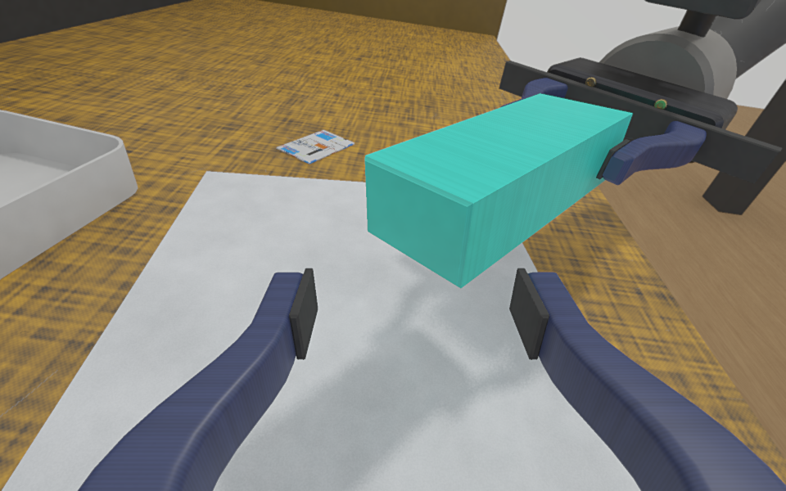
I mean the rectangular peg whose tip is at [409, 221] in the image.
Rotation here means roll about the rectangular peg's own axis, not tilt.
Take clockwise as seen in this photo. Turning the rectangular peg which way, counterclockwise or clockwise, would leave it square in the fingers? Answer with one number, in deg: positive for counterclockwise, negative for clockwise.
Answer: -7

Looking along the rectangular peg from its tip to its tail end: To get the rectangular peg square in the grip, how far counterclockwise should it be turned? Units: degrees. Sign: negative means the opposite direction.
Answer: -7

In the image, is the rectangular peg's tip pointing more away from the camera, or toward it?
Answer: Toward

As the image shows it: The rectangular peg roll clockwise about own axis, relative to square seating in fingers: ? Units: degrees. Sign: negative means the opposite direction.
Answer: -7
